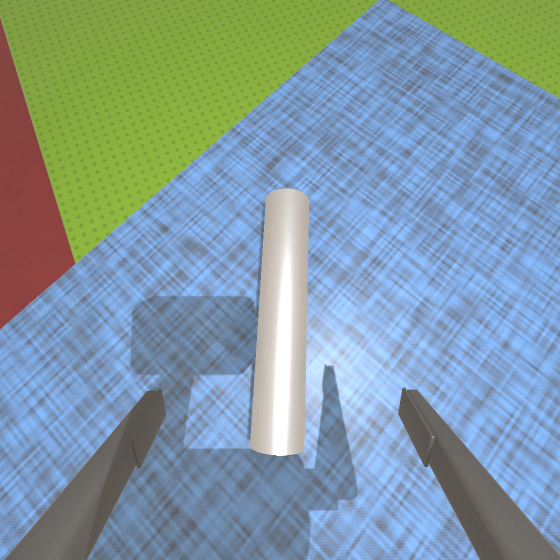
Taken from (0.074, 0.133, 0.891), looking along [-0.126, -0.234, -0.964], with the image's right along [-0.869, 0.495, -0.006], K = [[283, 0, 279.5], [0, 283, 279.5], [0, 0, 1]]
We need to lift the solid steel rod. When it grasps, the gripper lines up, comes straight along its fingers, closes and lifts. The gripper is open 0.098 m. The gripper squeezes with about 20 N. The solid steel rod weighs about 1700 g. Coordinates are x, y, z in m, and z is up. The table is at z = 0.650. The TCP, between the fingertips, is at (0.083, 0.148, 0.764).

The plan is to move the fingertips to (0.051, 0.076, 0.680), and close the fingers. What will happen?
It slips out of the fingers as they lift.
